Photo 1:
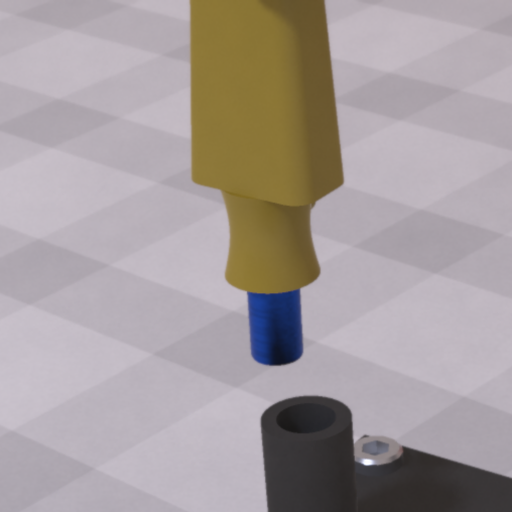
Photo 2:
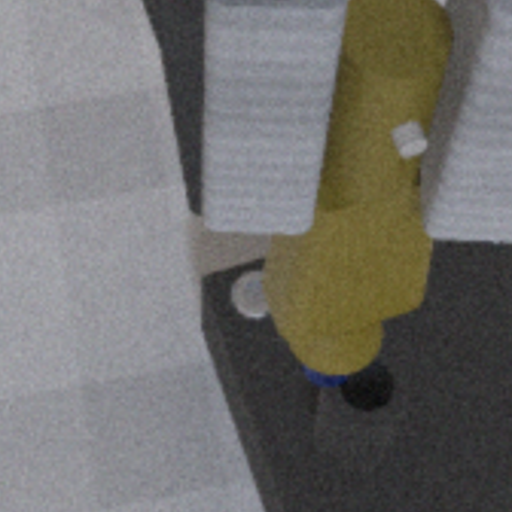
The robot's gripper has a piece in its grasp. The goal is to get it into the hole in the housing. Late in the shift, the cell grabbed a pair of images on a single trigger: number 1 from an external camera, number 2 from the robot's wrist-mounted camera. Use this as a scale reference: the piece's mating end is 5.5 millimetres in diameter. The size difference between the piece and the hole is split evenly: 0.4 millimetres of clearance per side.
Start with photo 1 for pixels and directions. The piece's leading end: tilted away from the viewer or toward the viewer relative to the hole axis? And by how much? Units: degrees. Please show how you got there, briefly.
Leading end at [277, 354]
30 mm back along its center line: [261, 86]
If it were straight, that would be at [257, 87]
The difference has a component of 1.2 px away from the viewer
At about 3.66 px/mm, that's 1.2 / 3.66 = 0.3 mm
Its upper end leans asin(0.3 / 30) = 1° that way, so its leading end points toward the viewer
So: 1 deg toward
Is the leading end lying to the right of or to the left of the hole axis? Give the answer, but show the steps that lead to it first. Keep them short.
Leading end at [277, 354], hole at [306, 418]
Gap along the axis ≈ 5.5 mm
Pushed straight in, it lands at [280, 400]
Its miss has a component of 24.0 px to the left
Scale that way ≈ 9.49 px/mm
Offset = 24.0 / 9.49 = 2.5 mm
So: Left
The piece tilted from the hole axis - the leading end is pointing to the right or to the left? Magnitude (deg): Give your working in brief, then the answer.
Leading end at [277, 354]
30 mm back along its center line: [261, 86]
If it were straight, that would be at [257, 87]
The difference has a component of 4.9 px to the right
At about 10.09 px/mm, that's 4.9 / 10.09 = 0.5 mm
Its upper end leans asin(0.5 / 30) = 1° that way, so its leading end points to the left
So: 1 deg left
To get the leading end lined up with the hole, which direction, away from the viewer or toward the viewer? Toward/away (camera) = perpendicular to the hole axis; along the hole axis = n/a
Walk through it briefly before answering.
Photo 1: leading end at [277, 354], hole at [306, 418]
Photo 2: leading end at [326, 363], hole at [366, 383]
Let g be the gap along the axis, d the offset away from photo 1's camera, and s the offset to the right in photo 1
s ≈ -2.5 mm
In photo 1 it looks 6.9 mm out along the axis: 0.87 g + 0.5 d = 6.9
In photo 2 it looks -4.7 mm across the axis (right is positive): -0.97 d + 0.26 s = -4.7
Solving: g = 5.5 mm, d = 4.2 mm
So: Toward
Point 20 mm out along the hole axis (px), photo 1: [293, 245]
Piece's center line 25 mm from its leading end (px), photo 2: [347, 264]
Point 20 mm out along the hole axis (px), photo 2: [387, 314]
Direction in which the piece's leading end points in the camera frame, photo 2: [-0.02, 0.57, 0.82]
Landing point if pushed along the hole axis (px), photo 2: [322, 381]
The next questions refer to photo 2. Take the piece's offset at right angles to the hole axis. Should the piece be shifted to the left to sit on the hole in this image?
No
